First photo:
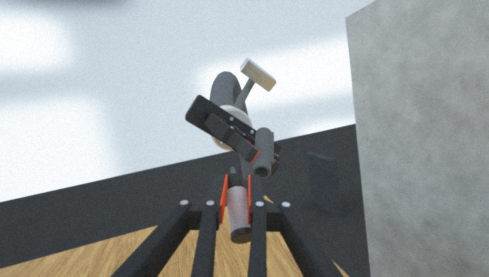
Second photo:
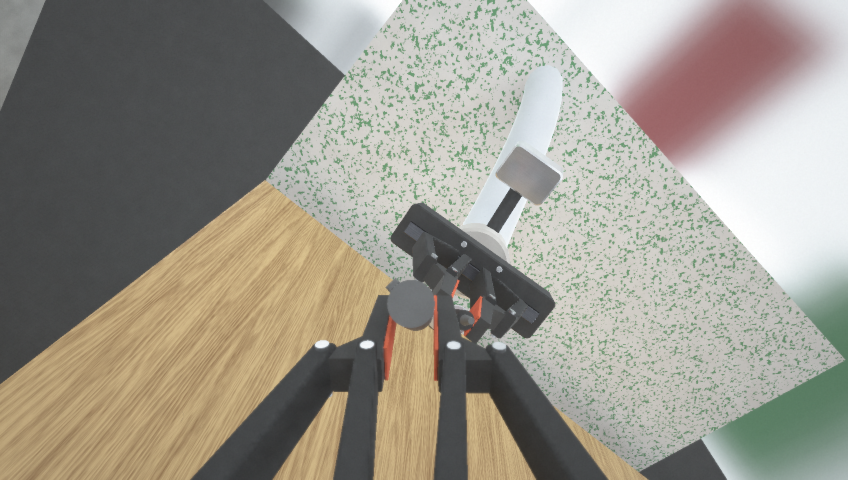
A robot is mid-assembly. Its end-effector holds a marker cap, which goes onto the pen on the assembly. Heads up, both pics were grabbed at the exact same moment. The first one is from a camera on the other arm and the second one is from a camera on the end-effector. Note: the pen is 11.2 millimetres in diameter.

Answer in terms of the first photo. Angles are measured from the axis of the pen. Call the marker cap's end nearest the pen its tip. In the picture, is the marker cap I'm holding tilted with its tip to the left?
Yes
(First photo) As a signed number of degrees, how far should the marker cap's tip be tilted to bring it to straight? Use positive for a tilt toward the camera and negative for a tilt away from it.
-8°
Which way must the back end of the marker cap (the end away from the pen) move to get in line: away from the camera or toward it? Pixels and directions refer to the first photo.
Toward it
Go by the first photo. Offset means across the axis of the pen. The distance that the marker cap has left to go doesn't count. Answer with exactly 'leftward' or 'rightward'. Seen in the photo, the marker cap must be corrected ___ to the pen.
leftward
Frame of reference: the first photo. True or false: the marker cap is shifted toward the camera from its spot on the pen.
False
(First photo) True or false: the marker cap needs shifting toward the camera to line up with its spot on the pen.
True
